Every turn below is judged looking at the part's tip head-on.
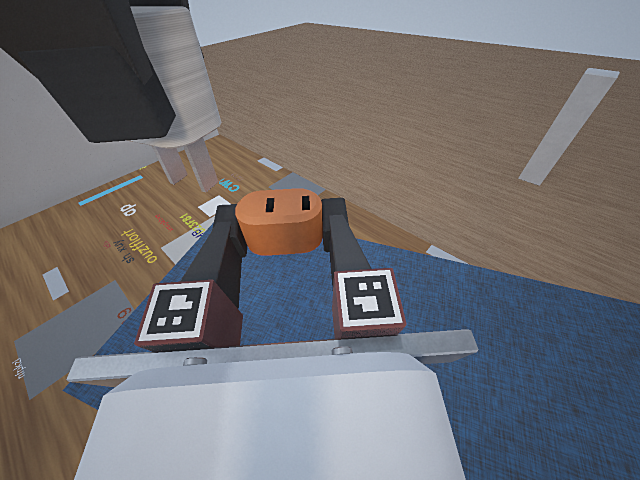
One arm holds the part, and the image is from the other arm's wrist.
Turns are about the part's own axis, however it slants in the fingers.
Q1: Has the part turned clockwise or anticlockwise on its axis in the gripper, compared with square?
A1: Anticlockwise
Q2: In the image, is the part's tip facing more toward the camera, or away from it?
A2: Away
